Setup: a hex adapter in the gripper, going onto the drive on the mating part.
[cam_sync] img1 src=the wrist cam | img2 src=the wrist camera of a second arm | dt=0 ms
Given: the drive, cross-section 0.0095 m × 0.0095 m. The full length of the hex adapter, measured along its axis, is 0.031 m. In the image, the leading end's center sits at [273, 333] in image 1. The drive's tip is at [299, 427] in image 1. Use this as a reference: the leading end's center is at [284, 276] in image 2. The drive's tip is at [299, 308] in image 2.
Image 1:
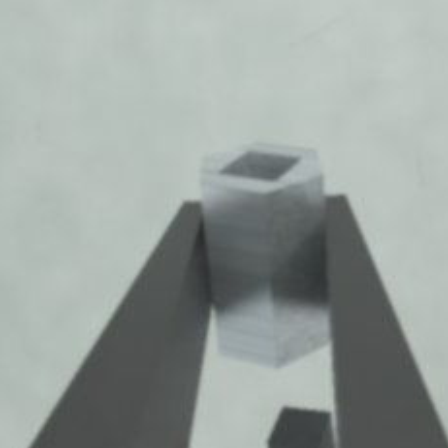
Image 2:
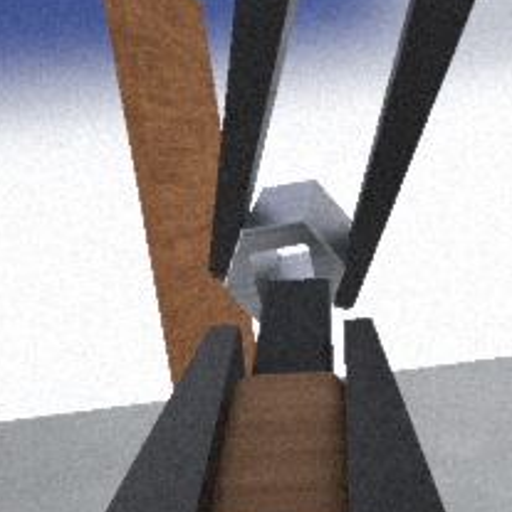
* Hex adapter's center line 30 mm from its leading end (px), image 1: [261, 169]
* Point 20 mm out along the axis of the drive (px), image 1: [286, 336]
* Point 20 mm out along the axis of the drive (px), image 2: [302, 260]
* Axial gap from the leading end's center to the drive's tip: 19 mm
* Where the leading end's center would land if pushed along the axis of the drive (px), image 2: [279, 323]
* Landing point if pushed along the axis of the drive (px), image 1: [286, 416]
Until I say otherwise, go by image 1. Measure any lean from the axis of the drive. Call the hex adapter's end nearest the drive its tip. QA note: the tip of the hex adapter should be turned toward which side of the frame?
Right
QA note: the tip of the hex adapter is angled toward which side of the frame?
Left
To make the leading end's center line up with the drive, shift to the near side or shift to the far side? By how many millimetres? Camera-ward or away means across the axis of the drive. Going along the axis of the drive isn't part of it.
Near side, 3 mm
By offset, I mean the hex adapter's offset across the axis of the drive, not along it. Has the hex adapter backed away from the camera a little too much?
Yes
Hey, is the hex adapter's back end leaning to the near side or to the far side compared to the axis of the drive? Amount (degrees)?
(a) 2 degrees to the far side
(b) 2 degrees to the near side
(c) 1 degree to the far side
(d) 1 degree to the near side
a
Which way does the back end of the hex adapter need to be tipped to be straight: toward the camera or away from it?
The back end needs to be tipped toward the camera.
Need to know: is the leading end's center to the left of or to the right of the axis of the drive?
Left
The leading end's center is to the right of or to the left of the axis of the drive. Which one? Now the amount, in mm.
Left, 2 mm
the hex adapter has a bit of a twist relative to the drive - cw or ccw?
cw
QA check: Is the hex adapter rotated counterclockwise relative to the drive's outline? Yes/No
No
